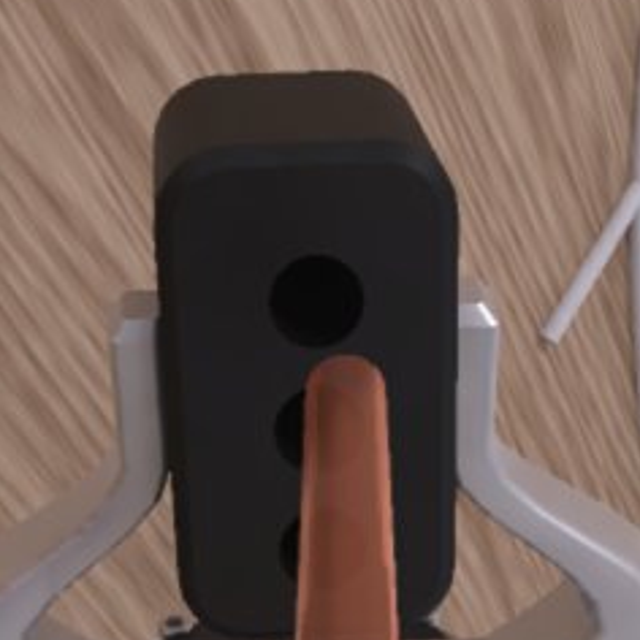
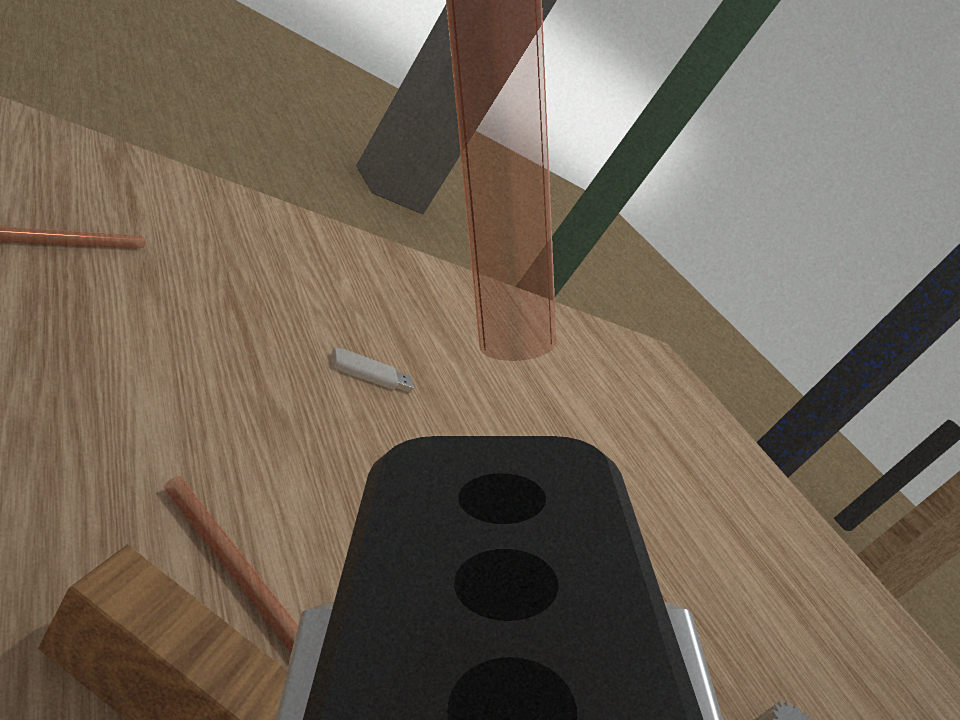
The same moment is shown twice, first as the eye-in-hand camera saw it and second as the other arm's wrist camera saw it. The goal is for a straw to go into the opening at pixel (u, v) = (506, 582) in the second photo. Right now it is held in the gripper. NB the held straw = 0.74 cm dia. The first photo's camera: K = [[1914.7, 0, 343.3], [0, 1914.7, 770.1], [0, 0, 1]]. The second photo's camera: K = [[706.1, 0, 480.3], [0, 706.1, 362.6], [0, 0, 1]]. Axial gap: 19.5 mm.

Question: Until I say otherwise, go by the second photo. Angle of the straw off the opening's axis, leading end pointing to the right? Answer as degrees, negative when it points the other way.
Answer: 4.8
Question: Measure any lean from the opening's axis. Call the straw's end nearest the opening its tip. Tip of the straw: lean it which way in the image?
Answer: Left
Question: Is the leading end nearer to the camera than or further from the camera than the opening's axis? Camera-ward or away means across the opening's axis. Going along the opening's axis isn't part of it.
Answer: further
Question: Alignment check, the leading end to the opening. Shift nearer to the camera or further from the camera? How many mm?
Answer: 11.0 mm nearer
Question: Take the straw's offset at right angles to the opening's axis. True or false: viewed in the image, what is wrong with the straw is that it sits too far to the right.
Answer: True
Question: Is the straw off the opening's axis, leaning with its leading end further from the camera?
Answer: yes
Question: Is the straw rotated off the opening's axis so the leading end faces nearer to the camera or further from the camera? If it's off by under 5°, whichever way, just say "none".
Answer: none
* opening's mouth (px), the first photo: (320, 430)
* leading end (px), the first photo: (345, 392)
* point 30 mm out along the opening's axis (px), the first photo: (345, 547)
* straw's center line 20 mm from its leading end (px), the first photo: (346, 483)
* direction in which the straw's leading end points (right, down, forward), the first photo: [0.00, -0.55, 0.84]
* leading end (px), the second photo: (517, 343)
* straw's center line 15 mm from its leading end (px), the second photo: (506, 186)
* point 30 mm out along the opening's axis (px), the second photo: (511, 269)
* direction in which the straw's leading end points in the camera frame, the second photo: [0.09, 0.89, 0.44]
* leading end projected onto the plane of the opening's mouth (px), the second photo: (513, 511)
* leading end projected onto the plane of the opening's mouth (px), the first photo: (329, 327)
